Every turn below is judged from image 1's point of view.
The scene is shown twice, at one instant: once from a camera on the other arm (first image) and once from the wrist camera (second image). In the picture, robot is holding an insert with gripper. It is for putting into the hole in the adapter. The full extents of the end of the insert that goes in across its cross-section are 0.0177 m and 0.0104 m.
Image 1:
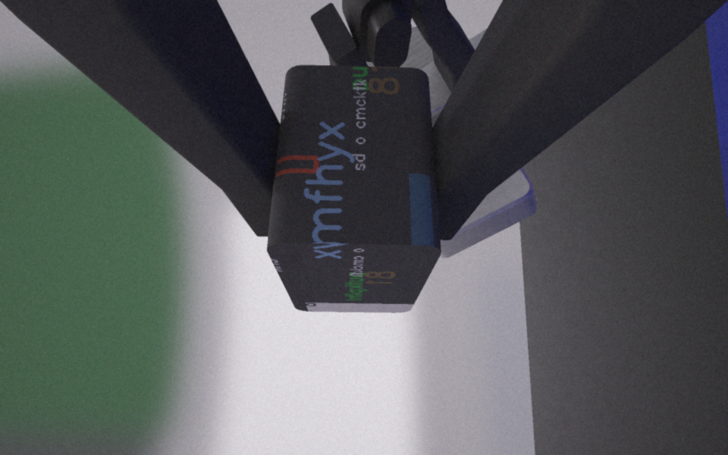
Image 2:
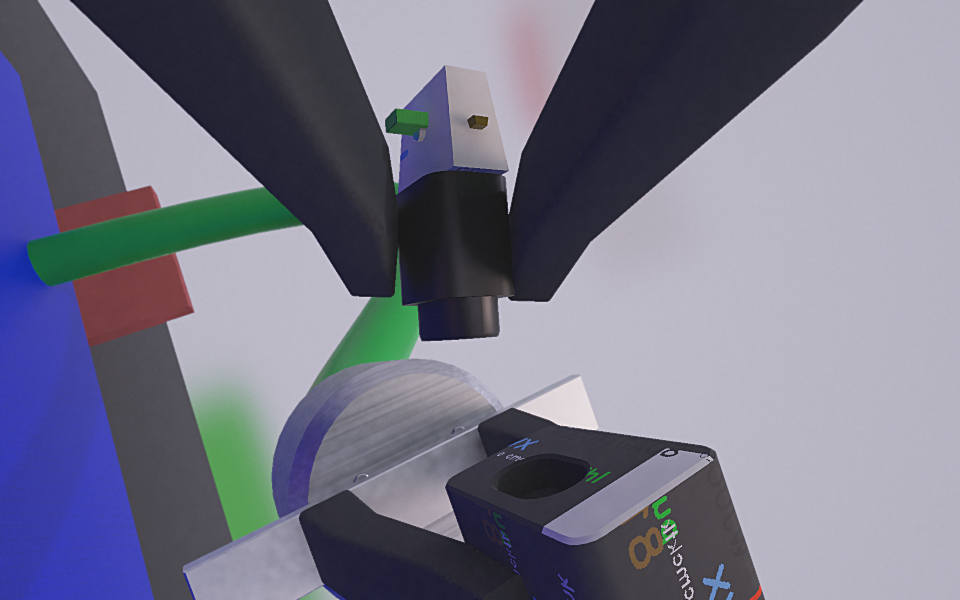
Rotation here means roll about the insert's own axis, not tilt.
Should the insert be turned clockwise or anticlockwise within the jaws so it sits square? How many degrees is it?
25.5° anticlockwise
